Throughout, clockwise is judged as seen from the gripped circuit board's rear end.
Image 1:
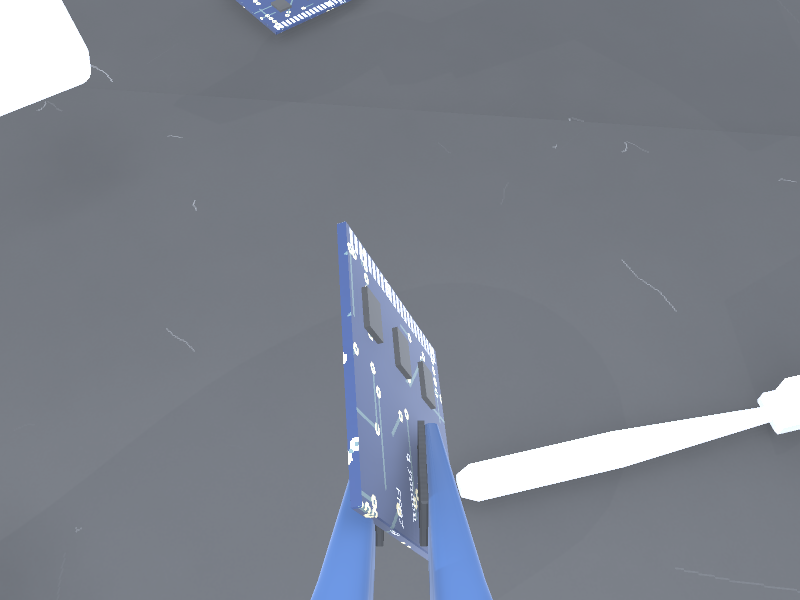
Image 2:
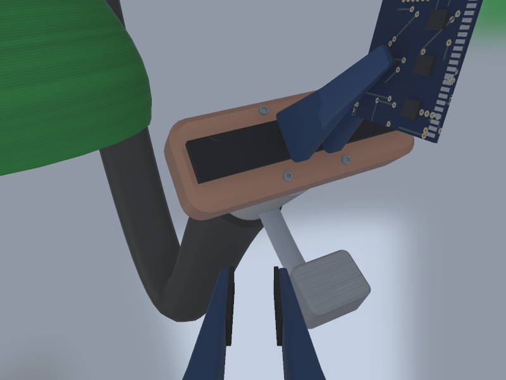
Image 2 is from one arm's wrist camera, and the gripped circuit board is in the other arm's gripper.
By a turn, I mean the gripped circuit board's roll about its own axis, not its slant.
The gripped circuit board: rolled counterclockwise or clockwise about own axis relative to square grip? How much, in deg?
19.8° counterclockwise

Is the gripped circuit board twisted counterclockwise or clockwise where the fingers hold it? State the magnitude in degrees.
19.8° counterclockwise
